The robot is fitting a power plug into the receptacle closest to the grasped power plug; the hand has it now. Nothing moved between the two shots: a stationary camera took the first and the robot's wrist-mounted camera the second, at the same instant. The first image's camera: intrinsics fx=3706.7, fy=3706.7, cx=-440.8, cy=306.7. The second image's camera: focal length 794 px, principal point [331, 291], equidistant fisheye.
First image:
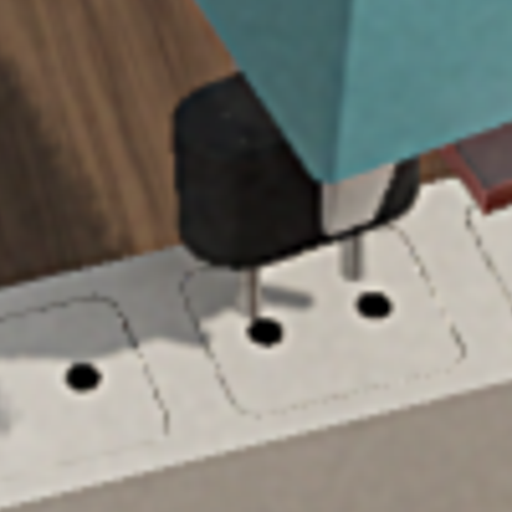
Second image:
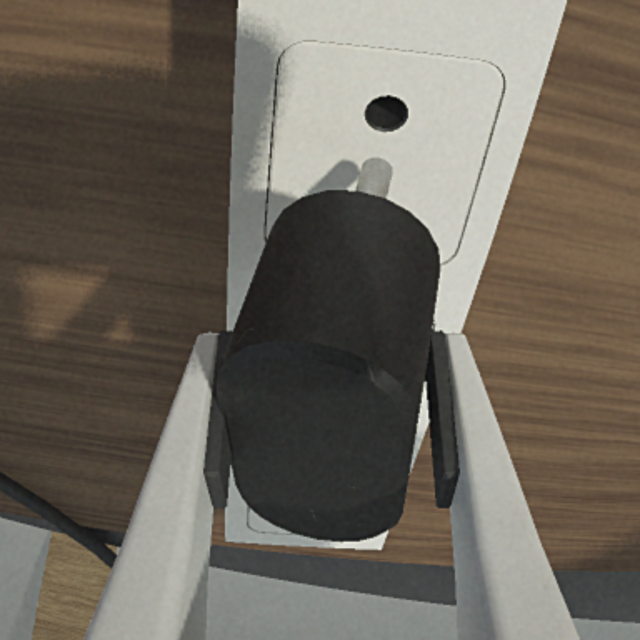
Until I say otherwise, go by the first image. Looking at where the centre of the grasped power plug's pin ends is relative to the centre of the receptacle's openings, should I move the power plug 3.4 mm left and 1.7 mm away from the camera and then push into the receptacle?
Not yet. That move goes the wrong way. Tilt the power plug's back end 6.7° right and 9.4° towards the camera, pivoting on its tip. Twist it 6.3° clockwise, as seen from its back end. Move the power plug 3.4 mm right and 1.7 mm away from the camera. Then slide it straight in.

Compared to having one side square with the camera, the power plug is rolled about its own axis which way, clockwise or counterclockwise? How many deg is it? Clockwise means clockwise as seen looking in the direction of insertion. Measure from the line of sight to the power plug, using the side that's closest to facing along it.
Counterclockwise, 26.1°
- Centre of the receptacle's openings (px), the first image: [319, 318]
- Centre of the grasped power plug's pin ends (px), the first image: [302, 294]
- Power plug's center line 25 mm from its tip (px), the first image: [297, 177]
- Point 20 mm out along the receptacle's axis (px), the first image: [329, 242]
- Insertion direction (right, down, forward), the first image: [0.08, 0.62, 0.78]
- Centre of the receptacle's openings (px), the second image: [376, 166]
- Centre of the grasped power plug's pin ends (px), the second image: [375, 219]
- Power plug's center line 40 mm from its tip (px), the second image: [318, 450]
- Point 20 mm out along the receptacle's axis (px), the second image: [383, 257]
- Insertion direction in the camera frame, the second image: [0.00, -0.72, 0.69]
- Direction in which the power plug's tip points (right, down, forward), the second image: [0.20, -0.71, 0.67]
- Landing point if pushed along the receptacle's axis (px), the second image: [373, 185]
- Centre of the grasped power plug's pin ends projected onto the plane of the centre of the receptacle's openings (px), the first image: [298, 324]
